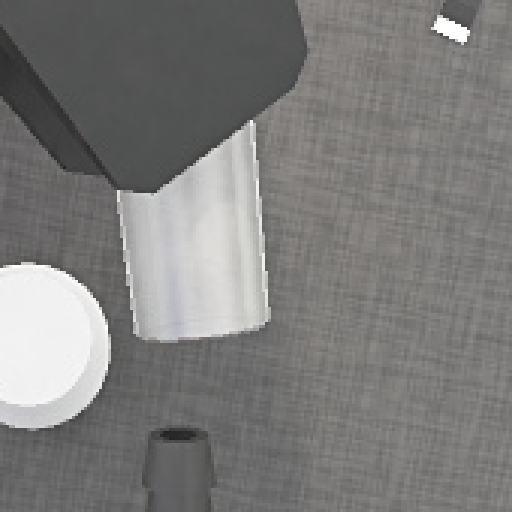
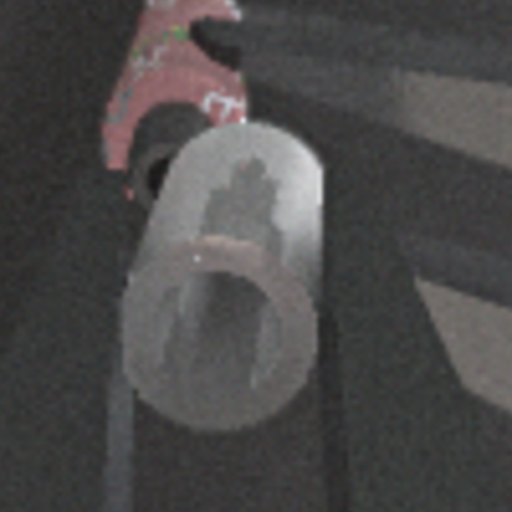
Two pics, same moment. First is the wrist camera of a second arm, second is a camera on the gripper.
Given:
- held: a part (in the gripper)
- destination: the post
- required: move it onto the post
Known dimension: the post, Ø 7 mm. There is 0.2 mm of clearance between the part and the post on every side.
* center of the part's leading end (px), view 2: (245,202)
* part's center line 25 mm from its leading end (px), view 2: (219,318)
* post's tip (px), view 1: (178,434)
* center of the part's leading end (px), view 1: (202,328)
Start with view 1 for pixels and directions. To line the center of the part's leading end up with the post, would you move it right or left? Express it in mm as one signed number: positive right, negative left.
-2.0
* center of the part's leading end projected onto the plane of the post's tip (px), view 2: (244,177)
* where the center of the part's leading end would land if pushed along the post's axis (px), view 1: (201,450)
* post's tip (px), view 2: (169,180)
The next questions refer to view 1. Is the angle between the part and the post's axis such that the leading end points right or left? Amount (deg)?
right, 6°
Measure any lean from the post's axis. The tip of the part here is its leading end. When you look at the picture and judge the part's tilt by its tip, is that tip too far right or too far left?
The tip is too far right.
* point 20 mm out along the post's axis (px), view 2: (162,231)
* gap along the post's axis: 10.6 mm
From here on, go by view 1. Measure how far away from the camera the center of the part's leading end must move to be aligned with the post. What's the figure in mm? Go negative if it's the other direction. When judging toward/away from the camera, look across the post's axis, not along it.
5.0
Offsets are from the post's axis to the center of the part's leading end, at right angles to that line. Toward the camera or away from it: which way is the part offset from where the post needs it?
Toward
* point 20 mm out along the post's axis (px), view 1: (178,202)
